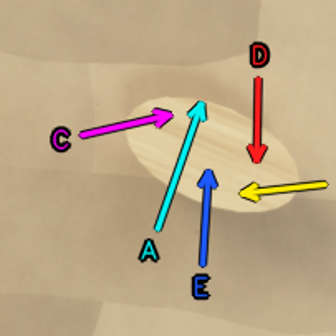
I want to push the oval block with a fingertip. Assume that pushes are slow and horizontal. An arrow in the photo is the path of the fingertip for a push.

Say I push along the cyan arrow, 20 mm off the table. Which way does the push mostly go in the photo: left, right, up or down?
up

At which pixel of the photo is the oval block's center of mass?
[210, 154]

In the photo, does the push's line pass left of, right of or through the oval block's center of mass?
Left of it

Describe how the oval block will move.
It slides, and turns clockwise by about 55° (seen from above).
